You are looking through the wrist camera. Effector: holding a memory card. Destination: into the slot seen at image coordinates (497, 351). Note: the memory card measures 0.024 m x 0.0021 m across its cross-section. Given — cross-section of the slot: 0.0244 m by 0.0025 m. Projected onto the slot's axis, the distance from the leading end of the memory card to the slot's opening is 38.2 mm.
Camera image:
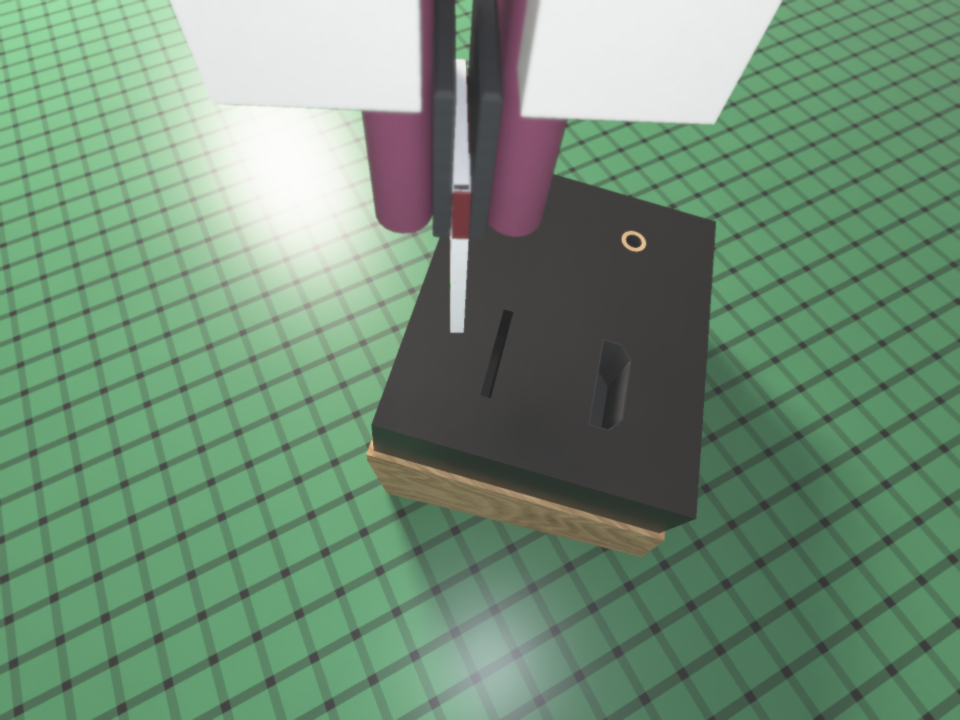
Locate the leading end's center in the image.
(456, 273)
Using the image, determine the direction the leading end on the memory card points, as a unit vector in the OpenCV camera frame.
[-0.05, 0.47, 0.88]
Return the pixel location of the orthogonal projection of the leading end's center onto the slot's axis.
(532, 257)
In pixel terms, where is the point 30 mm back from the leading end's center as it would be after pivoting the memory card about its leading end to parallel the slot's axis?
(480, 139)
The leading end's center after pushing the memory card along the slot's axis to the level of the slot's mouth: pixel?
(439, 367)
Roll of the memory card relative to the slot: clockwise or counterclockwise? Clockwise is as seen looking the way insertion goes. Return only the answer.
counterclockwise
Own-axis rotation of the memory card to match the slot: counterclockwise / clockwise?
clockwise
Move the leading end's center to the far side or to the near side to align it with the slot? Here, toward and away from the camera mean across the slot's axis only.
far side
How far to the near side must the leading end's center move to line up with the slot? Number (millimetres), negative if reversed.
-8.0
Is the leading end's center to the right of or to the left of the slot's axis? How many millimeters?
left, 12.2 mm
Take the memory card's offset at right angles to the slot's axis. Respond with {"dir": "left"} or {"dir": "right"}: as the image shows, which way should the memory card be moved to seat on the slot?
{"dir": "right"}
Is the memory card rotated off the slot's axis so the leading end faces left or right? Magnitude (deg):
right, 5°
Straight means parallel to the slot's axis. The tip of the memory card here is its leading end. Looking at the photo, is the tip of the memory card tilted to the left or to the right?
To the right.
